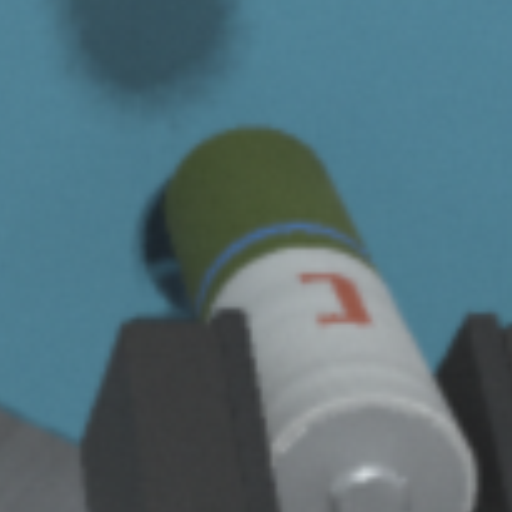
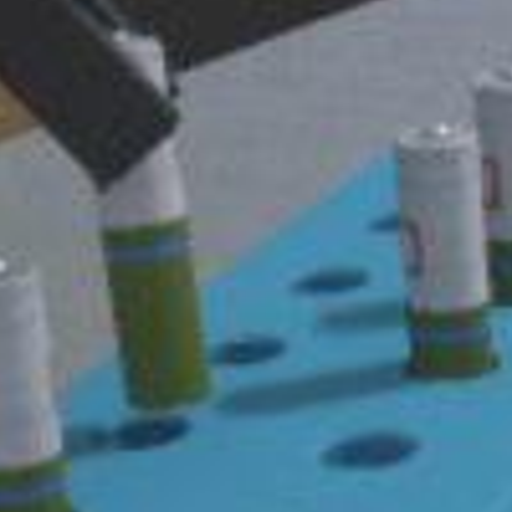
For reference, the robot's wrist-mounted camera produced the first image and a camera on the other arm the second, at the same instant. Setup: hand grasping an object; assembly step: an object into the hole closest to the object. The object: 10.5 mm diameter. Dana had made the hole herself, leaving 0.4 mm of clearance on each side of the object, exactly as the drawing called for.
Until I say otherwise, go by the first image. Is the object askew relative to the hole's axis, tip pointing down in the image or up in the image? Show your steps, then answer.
Tip at (246, 201)
30 mm back along its center line: (321, 383)
If it were straight, that would be at (384, 365)
The difference has a component of 19.2 px down in the image
At about 17.24 px/mm, that's 19.2 / 17.24 = 1.1 mm
Its tail end leans asin(1.1 / 30) = 2° that way, so its tip points up in the image
=> Up

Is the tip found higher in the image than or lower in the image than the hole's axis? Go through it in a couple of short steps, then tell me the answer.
Tip at (246, 201), hole at (230, 243)
Gap along the axis ≈ 3.5 mm
Pushed straight in, it lands at (233, 185)
Its miss has a component of 58.3 px up in the image
Scale that way ≈ 14.39 px/mm
Offset = 58.3 / 14.39 = 4.1 mm
=> Higher
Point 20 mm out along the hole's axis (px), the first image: (312, 348)
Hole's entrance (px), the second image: (139, 430)
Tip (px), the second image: (169, 400)
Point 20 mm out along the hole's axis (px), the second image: (121, 275)
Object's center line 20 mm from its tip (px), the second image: (145, 241)
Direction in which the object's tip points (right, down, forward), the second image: [0.17, 0.91, 0.38]
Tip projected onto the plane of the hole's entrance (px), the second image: (172, 427)

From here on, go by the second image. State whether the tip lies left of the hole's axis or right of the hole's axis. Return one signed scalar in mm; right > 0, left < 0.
+4.1

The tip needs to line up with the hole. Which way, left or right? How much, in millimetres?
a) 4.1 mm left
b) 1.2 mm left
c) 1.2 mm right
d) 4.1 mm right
a
